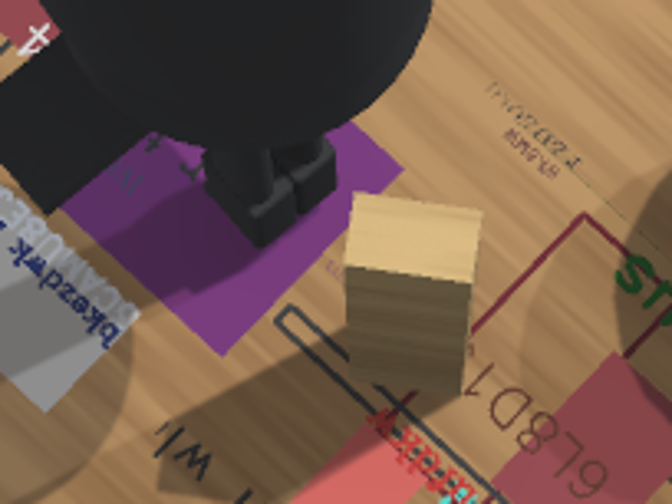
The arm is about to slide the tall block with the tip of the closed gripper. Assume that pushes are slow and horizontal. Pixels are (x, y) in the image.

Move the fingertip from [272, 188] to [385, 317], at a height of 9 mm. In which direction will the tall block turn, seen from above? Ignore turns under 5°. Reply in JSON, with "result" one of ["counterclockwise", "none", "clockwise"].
{"result": "counterclockwise"}
